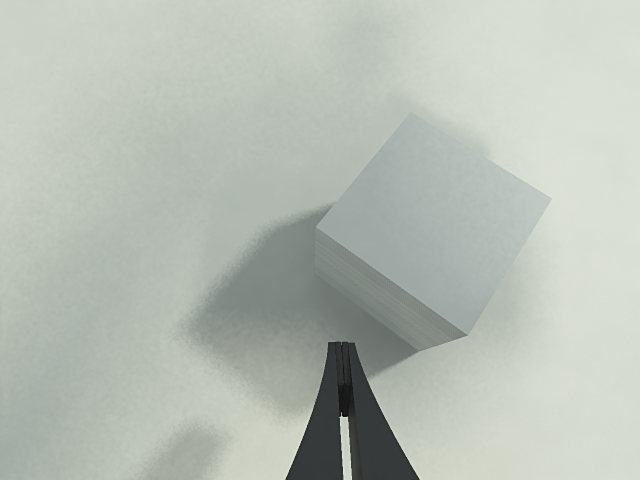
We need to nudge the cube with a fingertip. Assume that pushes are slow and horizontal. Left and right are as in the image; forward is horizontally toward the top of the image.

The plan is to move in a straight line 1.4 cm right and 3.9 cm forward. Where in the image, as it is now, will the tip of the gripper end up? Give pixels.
(377, 249)

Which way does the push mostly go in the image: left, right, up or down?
up

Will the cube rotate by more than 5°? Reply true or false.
true
